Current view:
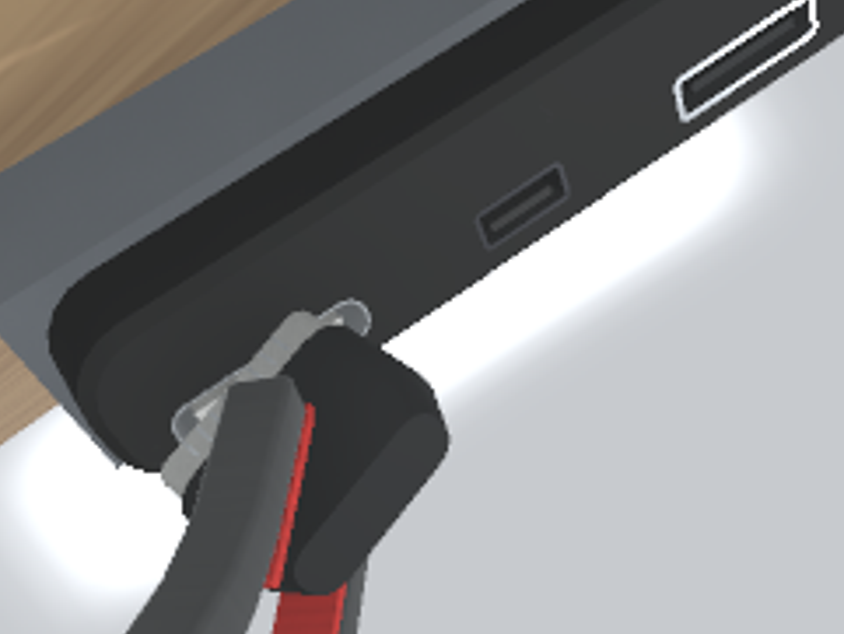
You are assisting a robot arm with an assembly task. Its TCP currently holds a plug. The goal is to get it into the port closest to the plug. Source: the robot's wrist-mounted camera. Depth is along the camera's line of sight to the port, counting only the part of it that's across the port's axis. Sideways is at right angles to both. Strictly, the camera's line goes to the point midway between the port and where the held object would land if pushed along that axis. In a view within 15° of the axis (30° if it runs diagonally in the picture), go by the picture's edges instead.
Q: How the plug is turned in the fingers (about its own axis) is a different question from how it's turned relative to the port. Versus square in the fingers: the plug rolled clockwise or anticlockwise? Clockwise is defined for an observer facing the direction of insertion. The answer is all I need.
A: anticlockwise
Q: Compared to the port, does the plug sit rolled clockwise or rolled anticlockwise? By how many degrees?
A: 12 degrees anticlockwise
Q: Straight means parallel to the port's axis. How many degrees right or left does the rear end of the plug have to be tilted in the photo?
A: 11° left.
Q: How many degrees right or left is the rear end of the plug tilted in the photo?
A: 11° right.
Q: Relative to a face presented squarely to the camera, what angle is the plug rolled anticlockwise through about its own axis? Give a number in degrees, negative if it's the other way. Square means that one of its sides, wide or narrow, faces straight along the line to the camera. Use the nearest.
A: 0
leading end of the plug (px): (240, 399)
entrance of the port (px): (274, 372)
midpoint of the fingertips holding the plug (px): (307, 455)
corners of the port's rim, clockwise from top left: (168, 419), (355, 295), (372, 328), (192, 450)
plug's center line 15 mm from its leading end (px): (311, 455)
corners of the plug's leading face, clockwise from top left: (297, 302), (323, 327), (182, 496), (151, 476)
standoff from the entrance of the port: 2.5 mm
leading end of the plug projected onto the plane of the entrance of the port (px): (232, 388)
